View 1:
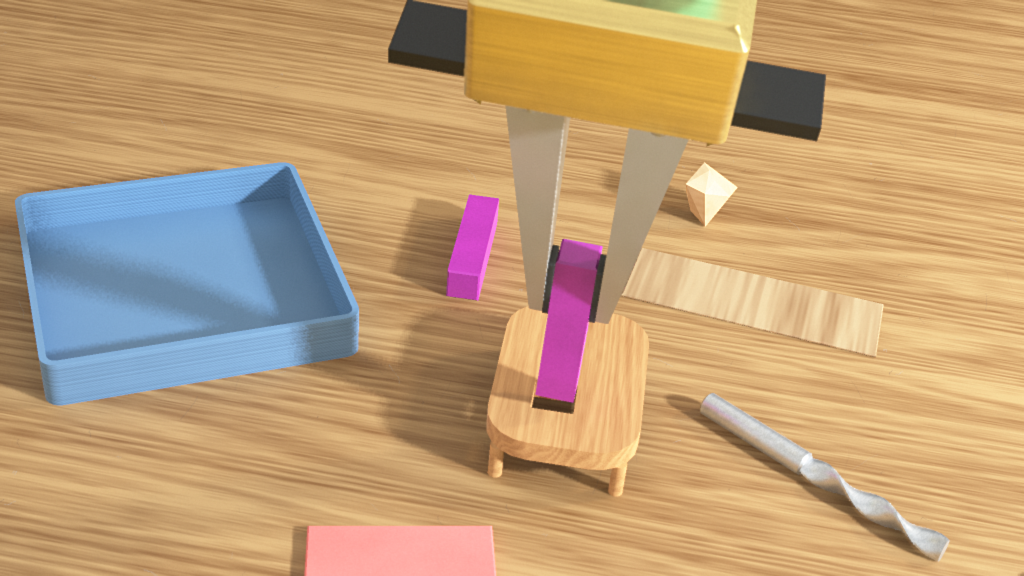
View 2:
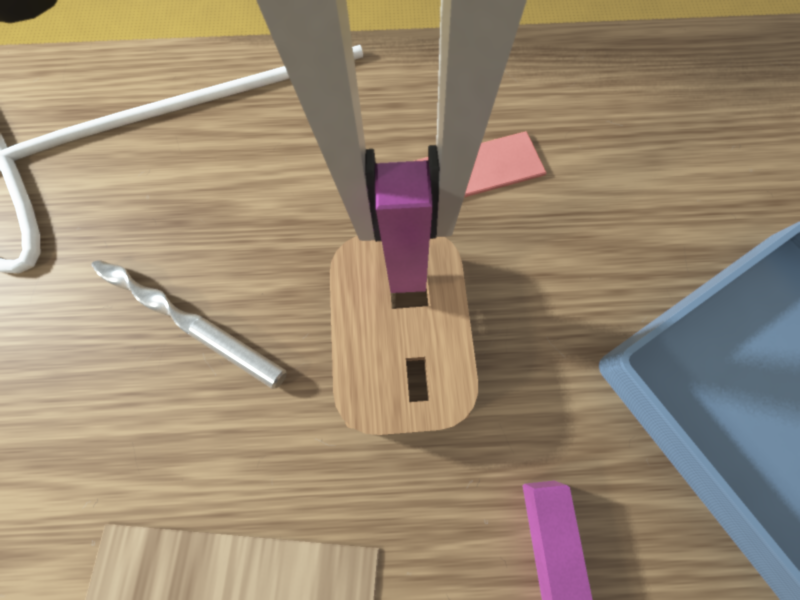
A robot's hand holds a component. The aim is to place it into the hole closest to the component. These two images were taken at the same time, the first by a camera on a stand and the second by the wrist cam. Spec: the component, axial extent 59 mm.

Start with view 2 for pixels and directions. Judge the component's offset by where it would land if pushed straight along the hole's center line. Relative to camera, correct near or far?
Near
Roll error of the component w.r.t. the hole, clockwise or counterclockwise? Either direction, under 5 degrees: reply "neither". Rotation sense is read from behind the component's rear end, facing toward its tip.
neither
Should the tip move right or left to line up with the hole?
Right
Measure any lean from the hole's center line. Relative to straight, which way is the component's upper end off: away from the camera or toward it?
Its upper end is off away from the camera.
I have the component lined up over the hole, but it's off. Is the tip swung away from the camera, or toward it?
Toward the camera.
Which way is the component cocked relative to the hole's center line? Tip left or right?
Right
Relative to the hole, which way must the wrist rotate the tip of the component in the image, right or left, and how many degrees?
Left, 2 degrees
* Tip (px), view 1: (557, 387)
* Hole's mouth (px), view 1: (554, 396)
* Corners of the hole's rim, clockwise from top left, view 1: (535, 380), (577, 386), (573, 414), (530, 407)
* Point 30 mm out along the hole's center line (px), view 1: (562, 330)
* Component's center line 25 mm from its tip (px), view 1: (566, 333)
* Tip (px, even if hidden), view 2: (407, 276)
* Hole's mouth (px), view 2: (409, 289)
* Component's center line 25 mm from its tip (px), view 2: (406, 246)
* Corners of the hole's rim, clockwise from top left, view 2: (389, 272), (426, 269), (430, 306), (391, 309)
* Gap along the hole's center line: 7.0 mm
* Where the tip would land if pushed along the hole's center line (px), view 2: (407, 282)
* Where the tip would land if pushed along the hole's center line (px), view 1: (555, 402)
